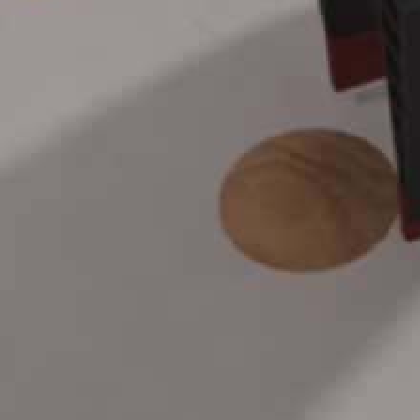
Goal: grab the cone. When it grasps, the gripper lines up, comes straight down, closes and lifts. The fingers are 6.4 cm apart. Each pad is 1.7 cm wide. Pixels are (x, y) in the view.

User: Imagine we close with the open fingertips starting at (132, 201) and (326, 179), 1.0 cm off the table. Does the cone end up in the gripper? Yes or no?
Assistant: No
